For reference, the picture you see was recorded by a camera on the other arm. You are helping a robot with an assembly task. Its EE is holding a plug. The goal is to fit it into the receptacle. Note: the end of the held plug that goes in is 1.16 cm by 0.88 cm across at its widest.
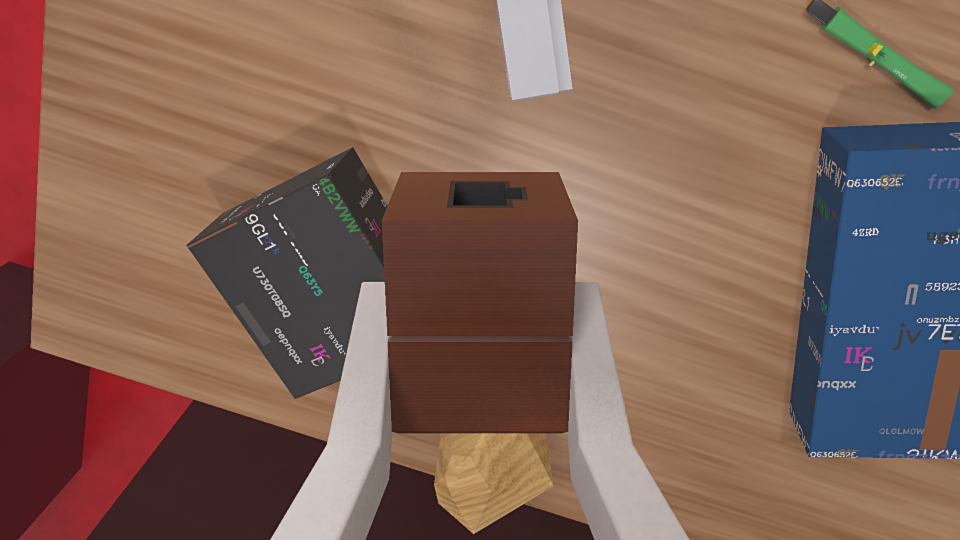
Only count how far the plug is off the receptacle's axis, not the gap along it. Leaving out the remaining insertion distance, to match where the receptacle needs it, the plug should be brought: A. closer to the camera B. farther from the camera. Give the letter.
A
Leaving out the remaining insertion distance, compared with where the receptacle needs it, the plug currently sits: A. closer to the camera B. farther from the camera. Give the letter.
B
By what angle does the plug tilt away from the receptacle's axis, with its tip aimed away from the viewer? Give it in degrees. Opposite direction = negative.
-6
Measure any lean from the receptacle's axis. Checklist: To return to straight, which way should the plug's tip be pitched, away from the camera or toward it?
The tip should be pitched 6° away from the camera.
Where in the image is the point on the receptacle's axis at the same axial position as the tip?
(479, 106)
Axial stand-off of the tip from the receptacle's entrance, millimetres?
12 mm
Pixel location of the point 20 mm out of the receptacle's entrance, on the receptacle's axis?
(479, 45)
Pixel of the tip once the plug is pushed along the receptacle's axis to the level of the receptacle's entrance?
(531, 177)
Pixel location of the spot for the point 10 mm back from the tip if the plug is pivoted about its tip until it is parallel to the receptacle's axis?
(535, 24)
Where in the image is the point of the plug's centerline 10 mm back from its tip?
(523, 25)
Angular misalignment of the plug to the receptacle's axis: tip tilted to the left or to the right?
right
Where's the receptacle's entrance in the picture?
(479, 193)
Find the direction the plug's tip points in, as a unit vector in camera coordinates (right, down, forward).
[0.16, 0.96, 0.25]
